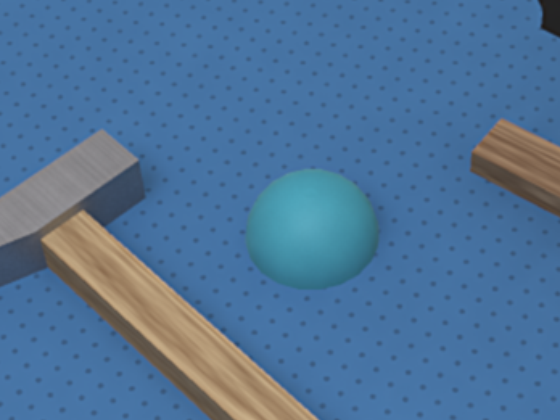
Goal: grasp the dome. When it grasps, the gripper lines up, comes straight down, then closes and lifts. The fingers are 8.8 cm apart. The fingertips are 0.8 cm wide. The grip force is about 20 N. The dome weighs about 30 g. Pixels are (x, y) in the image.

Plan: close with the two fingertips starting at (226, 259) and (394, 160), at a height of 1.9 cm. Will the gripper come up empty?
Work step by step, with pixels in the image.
Way in: clear.
The fingers overlap it by 1.0 cm from their tips.
They meet a corner or a slope.
That's too steep for friction to hold.
Answer: Yes.
